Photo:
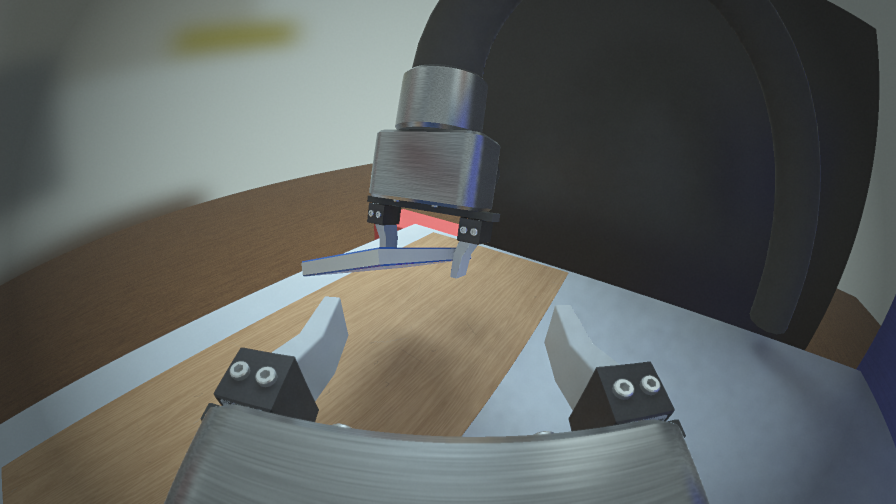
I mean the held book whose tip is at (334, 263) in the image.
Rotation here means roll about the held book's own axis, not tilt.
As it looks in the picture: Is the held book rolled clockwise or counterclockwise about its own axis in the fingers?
counterclockwise

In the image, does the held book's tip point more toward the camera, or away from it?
toward
